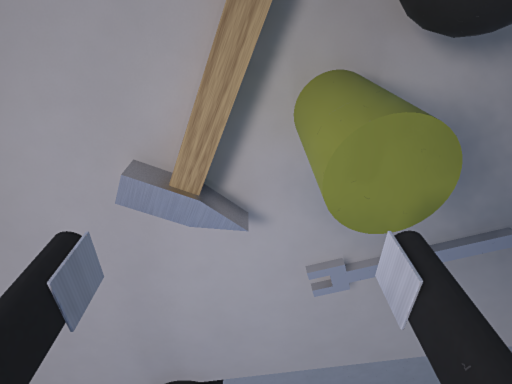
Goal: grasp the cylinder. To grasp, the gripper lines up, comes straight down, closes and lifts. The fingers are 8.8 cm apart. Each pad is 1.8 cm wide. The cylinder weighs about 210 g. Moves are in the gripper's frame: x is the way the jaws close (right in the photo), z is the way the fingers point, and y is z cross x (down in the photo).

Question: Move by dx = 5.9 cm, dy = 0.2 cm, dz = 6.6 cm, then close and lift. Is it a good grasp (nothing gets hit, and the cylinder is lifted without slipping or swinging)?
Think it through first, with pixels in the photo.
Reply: Open fingertips: (275, 167) and (448, 167)
Their height above the table: 6.9 cm
Way in: clear.
The fingers overlap it by 2.9 cm from their tips.
Width at the pads: 5.5 cm
Once gripped, the pads press on it head-on.
Weight: about 210 g
Center of mass: (355, 137), 0.9 cm horizontally from the middle of where it's gripped
The pads can hold that.
Answer: Yes

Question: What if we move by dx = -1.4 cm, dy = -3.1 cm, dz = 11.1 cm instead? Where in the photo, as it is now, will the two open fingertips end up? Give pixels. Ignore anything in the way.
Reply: (144, 80) and (297, 81)

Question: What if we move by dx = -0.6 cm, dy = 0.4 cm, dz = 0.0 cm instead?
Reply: (80, 264) and (359, 263)

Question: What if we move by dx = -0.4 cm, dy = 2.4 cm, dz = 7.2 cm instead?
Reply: (157, 198) and (316, 198)

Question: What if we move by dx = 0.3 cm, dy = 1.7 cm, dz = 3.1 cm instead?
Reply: (148, 234) and (353, 234)

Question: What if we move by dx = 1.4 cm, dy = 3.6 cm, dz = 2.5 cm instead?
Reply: (174, 277) and (372, 276)

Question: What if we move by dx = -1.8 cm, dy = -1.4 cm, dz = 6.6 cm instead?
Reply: (112, 137) and (297, 137)

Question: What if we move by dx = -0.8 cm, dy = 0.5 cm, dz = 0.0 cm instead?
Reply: (76, 266) and (353, 265)

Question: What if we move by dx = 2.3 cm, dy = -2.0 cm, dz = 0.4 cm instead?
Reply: (167, 192) and (468, 192)
